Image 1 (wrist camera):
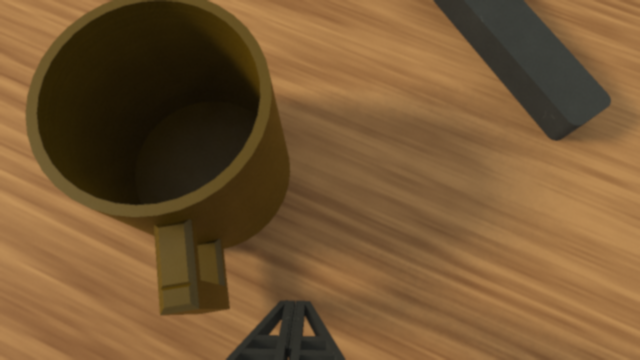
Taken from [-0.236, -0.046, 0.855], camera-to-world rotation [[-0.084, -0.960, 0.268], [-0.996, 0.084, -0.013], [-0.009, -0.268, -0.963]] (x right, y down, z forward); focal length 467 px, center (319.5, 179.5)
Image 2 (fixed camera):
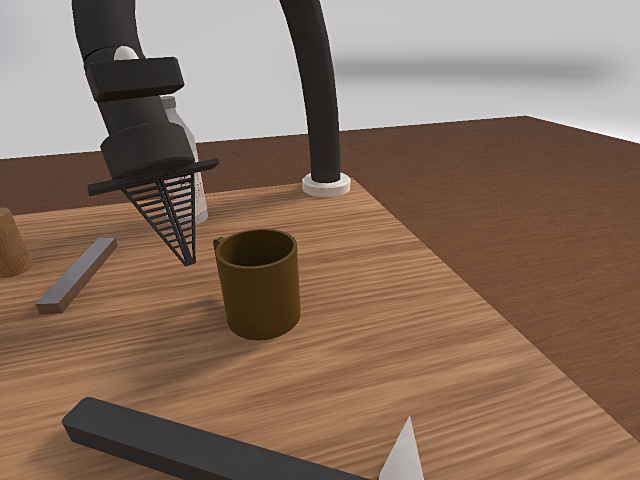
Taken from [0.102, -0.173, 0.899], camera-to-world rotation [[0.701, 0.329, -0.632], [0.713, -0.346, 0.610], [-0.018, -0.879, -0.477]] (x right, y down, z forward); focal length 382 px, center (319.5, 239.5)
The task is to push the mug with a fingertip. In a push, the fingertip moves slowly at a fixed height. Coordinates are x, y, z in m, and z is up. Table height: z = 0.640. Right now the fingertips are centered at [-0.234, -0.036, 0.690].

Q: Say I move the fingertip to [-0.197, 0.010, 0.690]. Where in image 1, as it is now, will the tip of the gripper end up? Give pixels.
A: [161, 213]

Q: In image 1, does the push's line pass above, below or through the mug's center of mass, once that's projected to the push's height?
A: Below it

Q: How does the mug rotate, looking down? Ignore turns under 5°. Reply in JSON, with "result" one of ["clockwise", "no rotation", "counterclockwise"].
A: {"result": "clockwise"}
